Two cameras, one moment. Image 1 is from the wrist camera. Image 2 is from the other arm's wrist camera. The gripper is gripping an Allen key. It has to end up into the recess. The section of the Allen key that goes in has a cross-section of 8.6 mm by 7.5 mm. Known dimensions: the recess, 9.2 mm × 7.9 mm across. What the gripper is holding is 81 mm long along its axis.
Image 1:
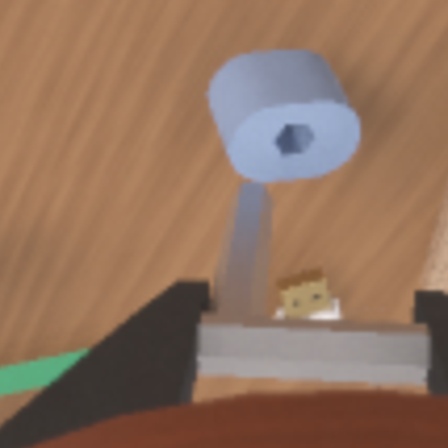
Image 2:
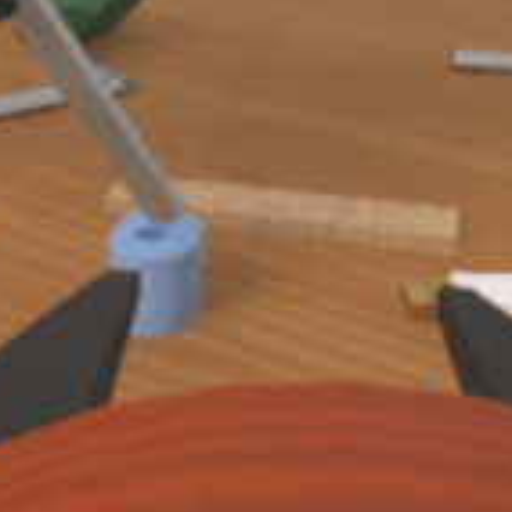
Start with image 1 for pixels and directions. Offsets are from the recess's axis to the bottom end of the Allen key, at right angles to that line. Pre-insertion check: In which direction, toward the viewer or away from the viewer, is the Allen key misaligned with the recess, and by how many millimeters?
Away from the viewer, 2 mm
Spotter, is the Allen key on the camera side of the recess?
No
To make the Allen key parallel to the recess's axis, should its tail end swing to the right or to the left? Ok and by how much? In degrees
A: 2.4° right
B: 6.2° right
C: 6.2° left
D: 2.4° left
B
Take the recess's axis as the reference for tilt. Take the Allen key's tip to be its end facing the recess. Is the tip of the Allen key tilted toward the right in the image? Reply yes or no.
yes
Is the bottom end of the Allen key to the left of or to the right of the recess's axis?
Left
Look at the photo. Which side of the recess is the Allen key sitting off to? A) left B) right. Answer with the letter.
A
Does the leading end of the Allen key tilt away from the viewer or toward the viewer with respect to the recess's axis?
Away
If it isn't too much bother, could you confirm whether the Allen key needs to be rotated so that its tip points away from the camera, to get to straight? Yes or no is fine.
No
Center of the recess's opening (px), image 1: [294, 139]
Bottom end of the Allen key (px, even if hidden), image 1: [252, 200]
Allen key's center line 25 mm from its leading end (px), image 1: [247, 236]
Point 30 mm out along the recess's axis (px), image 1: [338, 237]
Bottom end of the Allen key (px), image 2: [168, 215]
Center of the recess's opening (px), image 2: [152, 234]
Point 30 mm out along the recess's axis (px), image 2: [152, 110]
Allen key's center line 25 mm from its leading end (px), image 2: [110, 129]
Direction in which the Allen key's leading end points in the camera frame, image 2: [0.48, 0.69, 0.54]
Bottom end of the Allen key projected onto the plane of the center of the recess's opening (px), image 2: [168, 257]
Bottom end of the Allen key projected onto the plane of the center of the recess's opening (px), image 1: [240, 168]
